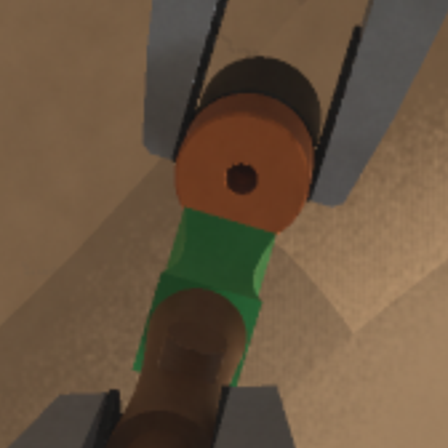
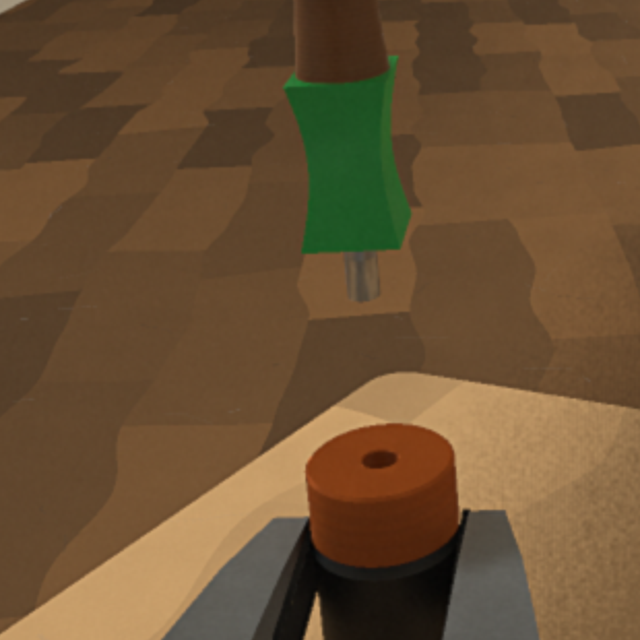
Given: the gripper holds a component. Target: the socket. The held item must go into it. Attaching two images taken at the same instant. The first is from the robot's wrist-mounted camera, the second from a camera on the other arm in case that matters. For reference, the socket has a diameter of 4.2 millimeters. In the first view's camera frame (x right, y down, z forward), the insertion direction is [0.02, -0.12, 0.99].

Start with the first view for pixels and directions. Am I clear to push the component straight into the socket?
Yes. It's lined up and straight, so guide it straight in.
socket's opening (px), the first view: (241, 179)
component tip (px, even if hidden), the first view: (224, 240)
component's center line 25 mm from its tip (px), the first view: (199, 328)
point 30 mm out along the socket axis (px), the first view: (215, 269)
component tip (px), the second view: (364, 295)
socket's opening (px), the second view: (379, 458)
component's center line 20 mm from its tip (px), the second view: (348, 130)
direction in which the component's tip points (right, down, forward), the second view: [0.06, 0.97, 0.25]
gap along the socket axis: 21 mm
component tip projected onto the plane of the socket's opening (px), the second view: (379, 458)
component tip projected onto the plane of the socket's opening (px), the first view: (241, 179)
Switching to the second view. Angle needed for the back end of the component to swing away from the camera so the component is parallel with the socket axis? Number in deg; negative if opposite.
0
